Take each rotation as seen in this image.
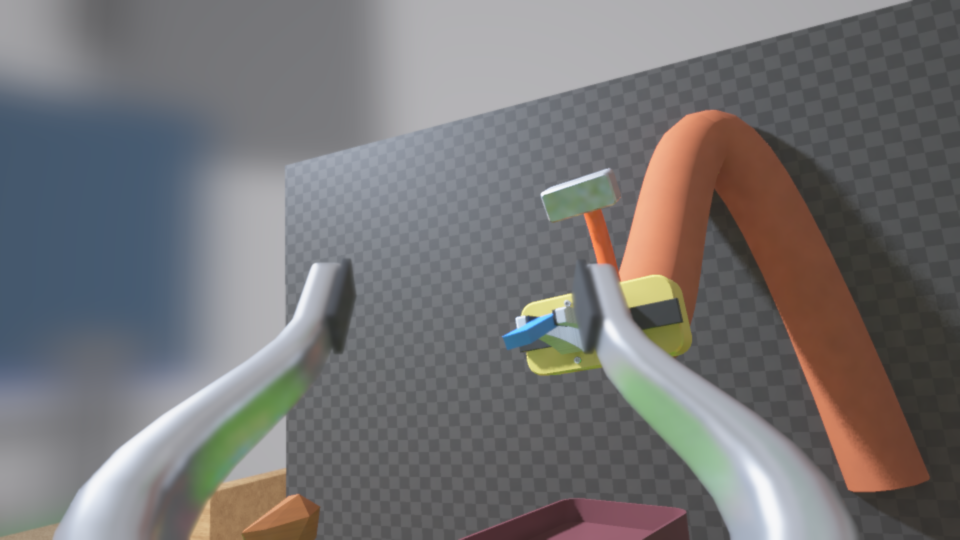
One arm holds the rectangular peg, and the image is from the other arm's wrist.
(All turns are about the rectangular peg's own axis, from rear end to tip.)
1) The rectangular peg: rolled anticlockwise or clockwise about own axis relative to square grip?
anticlockwise
